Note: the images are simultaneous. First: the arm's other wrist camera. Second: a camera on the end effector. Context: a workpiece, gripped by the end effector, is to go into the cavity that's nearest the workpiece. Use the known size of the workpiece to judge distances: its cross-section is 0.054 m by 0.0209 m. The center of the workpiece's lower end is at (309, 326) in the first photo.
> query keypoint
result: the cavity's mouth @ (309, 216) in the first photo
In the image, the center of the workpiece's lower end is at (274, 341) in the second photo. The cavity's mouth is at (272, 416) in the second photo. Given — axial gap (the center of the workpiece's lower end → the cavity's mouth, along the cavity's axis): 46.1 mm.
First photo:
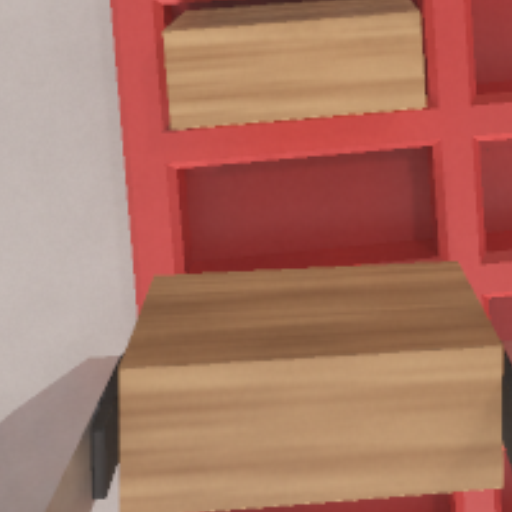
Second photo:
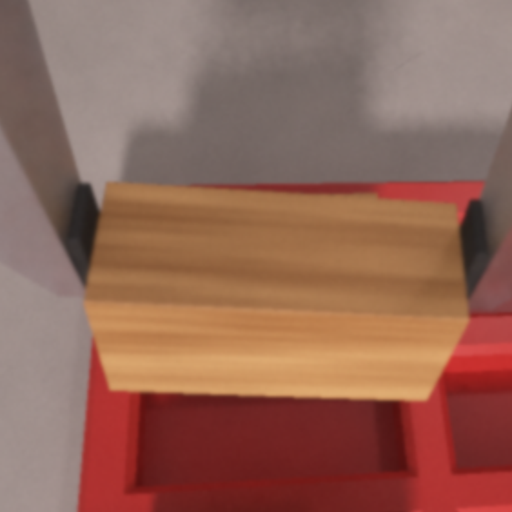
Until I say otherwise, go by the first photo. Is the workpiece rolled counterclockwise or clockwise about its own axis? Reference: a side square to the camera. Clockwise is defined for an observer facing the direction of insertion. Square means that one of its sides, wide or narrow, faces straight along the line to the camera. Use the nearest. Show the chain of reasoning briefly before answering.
Across its leading end, its midline runs from (154, 334) to (457, 317)
Square to the camera, that would run from (154, 344) to (457, 308)
So it's rolled about 4° clockwise
Answer: clockwise
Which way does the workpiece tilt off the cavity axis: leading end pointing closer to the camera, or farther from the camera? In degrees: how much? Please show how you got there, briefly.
Leading end at (309, 326)
30 mm back along its center line: (315, 427)
If it were straight, that would be at (308, 438)
The difference has a component of 9.6 px closer to the camera
At about 6.83 px/mm, that's 9.6 / 6.83 = 1.4 mm
Its tail end leans asin(1.4 / 30) = 3° that way, so its leading end points farther from the camera
Answer: 3 deg farther
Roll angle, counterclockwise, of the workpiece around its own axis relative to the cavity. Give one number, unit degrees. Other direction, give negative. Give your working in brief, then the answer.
Across its leading end, its midline runs from (154, 334) to (457, 317)
Matched to the cavity, that would run from (154, 345) to (457, 307)
So it's rolled about 4° clockwise
Answer: -4
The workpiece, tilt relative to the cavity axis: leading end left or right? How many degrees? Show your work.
Leading end at (309, 326)
30 mm back along its center line: (315, 427)
If it were straight, that would be at (308, 438)
The difference has a component of 7.7 px right
At about 7.09 px/mm, that's 7.7 / 7.09 = 1.1 mm
Its tail end leans asin(1.1 / 30) = 2° that way, so its leading end points left
Answer: 2 deg left
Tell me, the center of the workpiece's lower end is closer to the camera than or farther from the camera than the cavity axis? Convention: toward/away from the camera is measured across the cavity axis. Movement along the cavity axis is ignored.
farther
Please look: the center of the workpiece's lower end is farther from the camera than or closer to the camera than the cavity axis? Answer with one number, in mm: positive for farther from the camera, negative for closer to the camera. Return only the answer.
1.4
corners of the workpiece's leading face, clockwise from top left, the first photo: (153, 275), (457, 260), (457, 374), (154, 394)
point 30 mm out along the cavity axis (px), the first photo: (309, 276)
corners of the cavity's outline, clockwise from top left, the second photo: (140, 365), (396, 355), (409, 468), (133, 485)
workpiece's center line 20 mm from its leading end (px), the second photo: (280, 284)
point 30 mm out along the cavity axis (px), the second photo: (273, 367)
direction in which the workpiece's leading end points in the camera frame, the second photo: [-0.13, 0.54, 0.83]
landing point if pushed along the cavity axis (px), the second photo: (272, 422)
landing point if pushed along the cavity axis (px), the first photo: (310, 222)
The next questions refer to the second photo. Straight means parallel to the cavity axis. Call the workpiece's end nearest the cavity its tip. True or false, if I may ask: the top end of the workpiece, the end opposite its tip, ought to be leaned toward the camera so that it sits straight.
True
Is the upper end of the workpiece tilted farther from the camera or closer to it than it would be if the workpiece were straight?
farther
